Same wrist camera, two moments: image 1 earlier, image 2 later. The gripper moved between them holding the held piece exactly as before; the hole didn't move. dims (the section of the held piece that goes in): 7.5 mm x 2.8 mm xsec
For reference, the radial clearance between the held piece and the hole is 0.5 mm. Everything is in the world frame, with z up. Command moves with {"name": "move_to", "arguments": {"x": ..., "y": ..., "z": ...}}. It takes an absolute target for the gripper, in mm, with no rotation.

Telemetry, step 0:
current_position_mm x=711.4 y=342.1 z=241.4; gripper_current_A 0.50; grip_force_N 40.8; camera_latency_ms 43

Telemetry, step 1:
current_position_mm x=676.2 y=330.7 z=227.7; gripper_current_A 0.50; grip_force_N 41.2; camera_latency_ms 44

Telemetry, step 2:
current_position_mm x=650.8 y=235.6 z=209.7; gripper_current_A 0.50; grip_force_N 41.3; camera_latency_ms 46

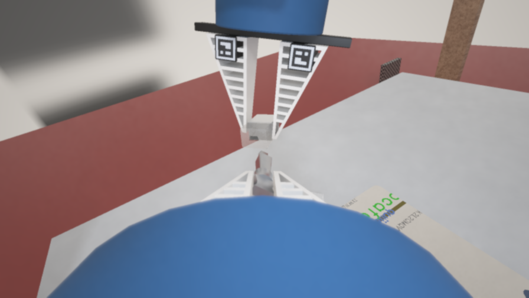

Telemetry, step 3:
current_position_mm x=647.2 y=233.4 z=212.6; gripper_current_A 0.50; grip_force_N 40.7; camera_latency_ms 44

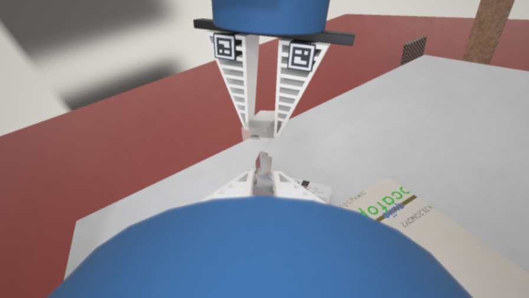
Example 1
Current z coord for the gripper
212.6

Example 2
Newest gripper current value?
0.50 A

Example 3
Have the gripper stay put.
{"name": "move_to", "arguments": {"x": 647.2, "y": 233.4, "z": 212.6}}

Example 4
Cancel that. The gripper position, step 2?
x=650.8 y=235.6 z=209.7
